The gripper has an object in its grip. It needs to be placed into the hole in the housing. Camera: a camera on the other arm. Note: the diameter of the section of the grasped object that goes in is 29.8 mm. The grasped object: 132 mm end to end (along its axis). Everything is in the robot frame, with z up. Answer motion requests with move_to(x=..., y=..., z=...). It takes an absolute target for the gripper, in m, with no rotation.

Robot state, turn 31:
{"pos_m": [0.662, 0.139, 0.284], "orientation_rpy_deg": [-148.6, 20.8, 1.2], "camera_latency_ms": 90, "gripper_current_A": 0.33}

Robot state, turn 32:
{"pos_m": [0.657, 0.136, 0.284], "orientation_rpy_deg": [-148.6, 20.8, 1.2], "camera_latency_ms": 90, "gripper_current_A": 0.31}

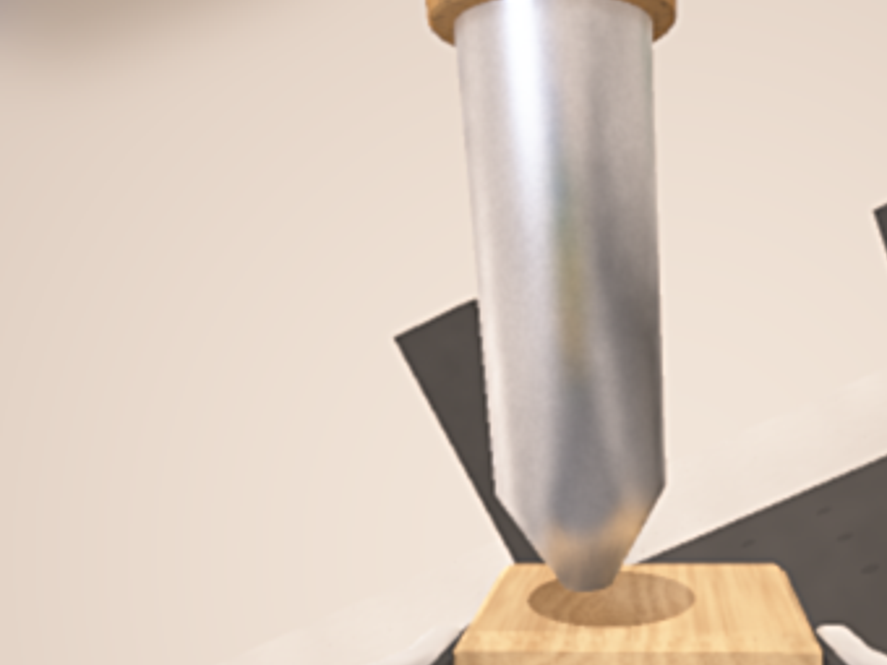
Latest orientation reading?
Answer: [-148.6, 20.8, 1.2]
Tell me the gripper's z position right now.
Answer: 0.284 m
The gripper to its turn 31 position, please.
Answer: move_to(x=0.662, y=0.139, z=0.284)
